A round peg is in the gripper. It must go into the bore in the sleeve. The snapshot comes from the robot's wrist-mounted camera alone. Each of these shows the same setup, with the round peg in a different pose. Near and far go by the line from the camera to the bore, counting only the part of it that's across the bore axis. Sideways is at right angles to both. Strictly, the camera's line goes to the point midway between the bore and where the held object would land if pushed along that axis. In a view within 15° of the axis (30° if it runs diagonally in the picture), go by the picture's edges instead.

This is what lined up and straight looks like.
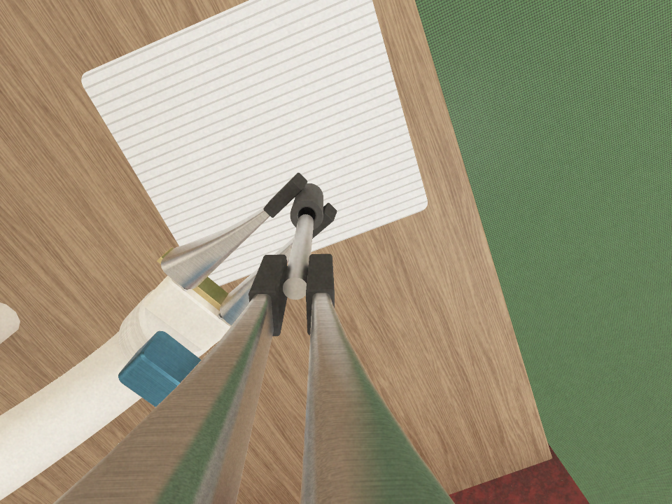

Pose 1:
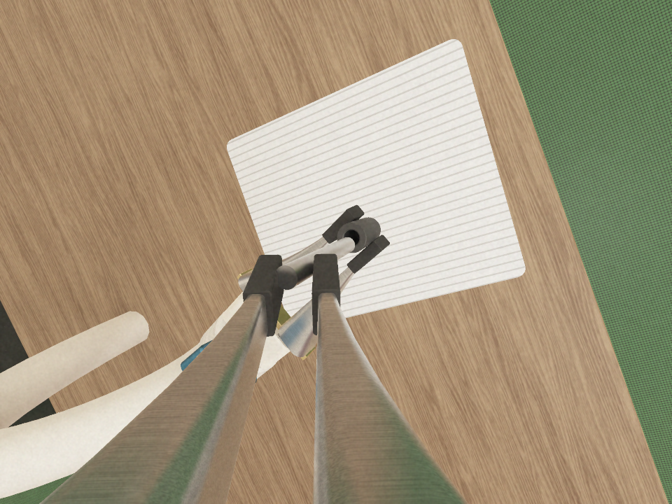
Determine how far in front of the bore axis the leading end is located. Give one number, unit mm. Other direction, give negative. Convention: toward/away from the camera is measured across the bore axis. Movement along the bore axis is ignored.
+3.9
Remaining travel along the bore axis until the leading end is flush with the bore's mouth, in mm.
25.3 mm

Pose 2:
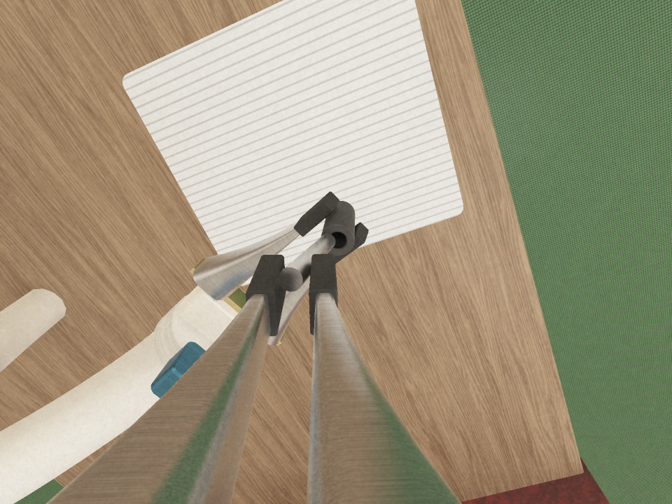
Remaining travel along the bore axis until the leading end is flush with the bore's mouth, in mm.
2.6 mm
